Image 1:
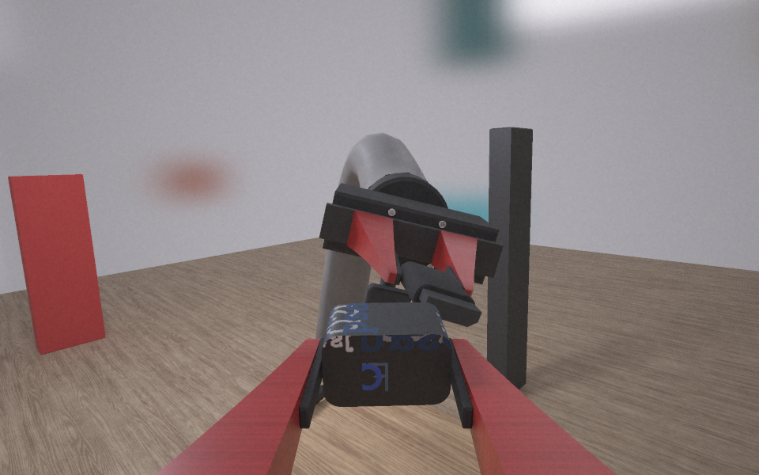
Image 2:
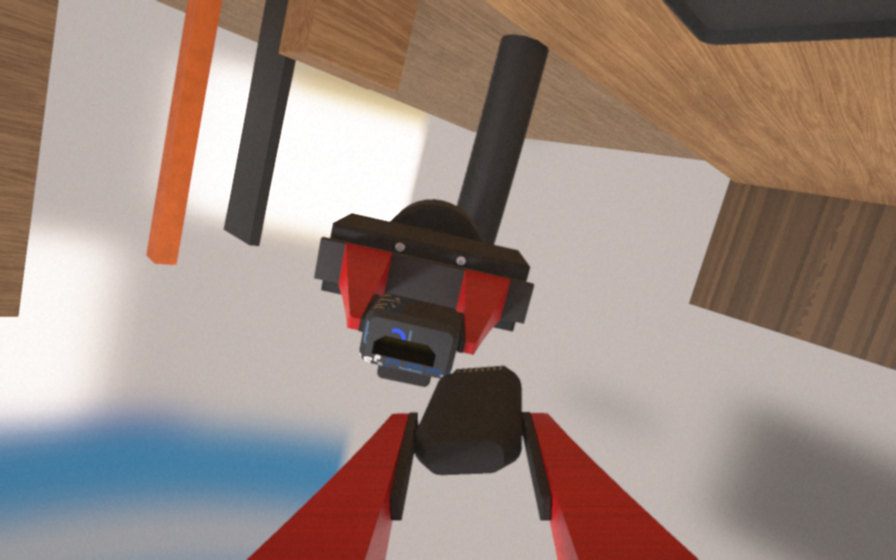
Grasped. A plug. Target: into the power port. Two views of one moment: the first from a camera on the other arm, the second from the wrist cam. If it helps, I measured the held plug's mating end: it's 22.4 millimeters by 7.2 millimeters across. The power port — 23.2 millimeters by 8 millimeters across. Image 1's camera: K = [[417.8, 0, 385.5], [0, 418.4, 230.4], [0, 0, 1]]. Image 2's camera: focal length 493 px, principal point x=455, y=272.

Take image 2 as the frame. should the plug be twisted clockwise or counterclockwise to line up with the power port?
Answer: clockwise
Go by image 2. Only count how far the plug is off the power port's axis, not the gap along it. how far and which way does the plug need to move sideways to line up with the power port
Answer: 27 mm left
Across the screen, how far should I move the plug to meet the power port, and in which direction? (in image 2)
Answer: 27 mm to the left
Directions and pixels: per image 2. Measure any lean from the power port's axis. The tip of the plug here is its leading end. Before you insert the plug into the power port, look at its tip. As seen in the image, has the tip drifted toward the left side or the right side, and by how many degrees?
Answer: The right side, 6 degrees
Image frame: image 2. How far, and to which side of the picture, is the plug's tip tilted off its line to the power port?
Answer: 6° to the right
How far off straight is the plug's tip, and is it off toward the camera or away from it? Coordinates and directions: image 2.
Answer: 2°, away from the camera
